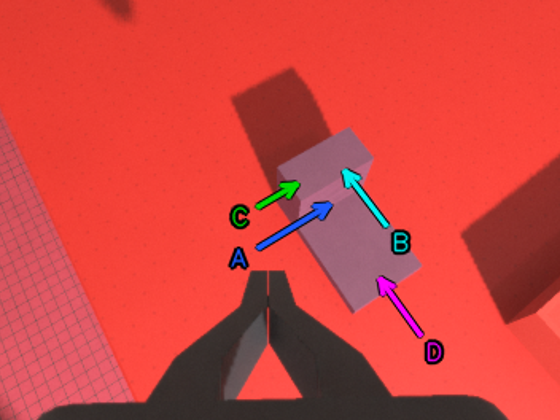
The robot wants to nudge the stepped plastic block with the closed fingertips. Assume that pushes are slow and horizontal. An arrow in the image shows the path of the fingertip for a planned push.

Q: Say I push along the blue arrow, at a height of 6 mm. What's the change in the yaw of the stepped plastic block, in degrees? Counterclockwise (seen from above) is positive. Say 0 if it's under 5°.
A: -18
